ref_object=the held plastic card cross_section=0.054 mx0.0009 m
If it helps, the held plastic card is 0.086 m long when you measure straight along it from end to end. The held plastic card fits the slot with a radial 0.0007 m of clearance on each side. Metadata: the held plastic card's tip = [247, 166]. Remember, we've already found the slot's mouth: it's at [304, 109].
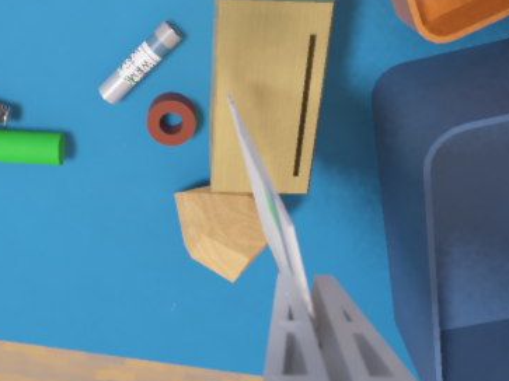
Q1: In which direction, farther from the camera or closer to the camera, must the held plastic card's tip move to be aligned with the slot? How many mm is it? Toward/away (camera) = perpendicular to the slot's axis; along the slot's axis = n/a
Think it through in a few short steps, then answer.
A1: Leading end at [247, 166], slot at [304, 109]
Gap along the axis ≈ 23.4 mm
Pushed straight in, it lands at [243, 138]
Its miss has a component of 10.2 px farther from the camera
Scale that way ≈ 2.46 px/mm
Offset = 10.2 / 2.46 = 4.1 mm
Answer: 4.1 mm closer
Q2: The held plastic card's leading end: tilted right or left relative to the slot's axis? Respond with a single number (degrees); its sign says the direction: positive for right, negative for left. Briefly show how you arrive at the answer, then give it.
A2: Leading end at [247, 166]
50 mm back along its center line: [279, 242]
If it were straight, that would be at [261, 251]
The difference has a component of 19.9 px right
At about 3.79 px/mm, that's 19.9 / 3.79 = 5.3 mm
Its rear end leans asin(5.3 / 50) = 6° that way, so its leading end points left
Answer: -6
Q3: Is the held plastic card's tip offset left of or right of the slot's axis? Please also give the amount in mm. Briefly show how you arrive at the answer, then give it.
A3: Leading end at [247, 166], slot at [304, 109]
Gap along the axis ≈ 23.4 mm
Pushed straight in, it lands at [243, 138]
Its miss has a component of 66.6 px left
Scale that way ≈ 2.71 px/mm
Offset = 66.6 / 2.71 = 24.6 mm
Answer: 24.6 mm left
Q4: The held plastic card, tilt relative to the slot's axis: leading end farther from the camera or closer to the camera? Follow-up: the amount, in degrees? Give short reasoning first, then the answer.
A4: If it were straight, the held plastic card would be seen about 27° from end-on
It's seen about 26° from end-on
Its rear end leans 27 - 26 = 1° closer to the camera, so its leading end points farther from the camera
Answer: 1° farther
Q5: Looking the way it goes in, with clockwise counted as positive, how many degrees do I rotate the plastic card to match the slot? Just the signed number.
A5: +17
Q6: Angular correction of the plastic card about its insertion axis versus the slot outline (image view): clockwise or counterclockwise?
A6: clockwise
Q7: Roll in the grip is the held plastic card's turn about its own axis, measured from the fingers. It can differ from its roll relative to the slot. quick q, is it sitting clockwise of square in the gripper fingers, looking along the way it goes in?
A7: no
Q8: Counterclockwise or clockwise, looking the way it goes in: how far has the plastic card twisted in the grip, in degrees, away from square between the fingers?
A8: counterclockwise, 17 degrees
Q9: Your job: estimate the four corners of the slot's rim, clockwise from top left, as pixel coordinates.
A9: [310, 34], [316, 34], [298, 176], [292, 175]
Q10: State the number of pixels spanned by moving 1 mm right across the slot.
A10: 2.8
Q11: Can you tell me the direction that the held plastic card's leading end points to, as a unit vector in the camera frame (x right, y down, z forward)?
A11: [-0.10, -0.44, 0.89]
